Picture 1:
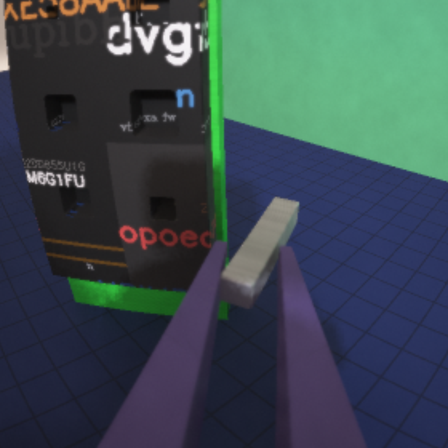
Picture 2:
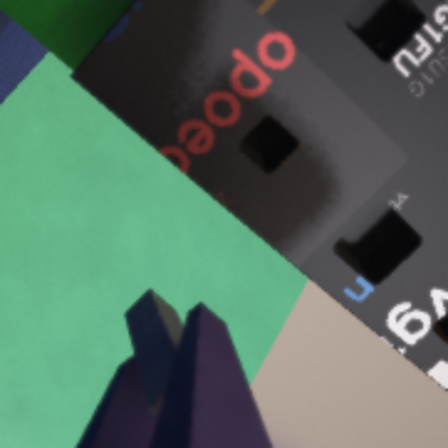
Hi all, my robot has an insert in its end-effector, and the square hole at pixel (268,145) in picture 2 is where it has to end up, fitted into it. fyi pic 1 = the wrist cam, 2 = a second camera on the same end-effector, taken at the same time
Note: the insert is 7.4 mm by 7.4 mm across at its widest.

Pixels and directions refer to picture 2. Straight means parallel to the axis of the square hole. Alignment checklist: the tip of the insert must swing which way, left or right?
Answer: right

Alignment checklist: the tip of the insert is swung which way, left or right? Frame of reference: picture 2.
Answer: left

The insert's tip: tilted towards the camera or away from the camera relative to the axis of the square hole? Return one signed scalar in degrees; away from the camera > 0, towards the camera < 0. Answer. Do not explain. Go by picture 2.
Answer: 12.7

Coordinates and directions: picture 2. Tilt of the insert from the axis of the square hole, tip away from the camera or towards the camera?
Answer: Away

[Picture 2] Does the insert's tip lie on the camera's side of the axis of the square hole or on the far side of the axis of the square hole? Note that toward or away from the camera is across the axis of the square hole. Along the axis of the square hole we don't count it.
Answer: Far side
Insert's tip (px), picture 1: (285, 209)
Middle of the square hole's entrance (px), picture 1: (162, 209)
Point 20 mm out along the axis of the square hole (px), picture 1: (145, 244)
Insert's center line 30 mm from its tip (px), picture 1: (248, 272)
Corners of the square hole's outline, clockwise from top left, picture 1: (148, 196), (174, 198), (177, 221), (151, 219)
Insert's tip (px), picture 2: (150, 312)
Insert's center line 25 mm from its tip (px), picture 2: (170, 366)
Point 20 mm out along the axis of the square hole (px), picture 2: (283, 184)
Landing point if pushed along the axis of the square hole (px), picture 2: (152, 294)
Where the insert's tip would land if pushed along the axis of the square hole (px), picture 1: (285, 199)
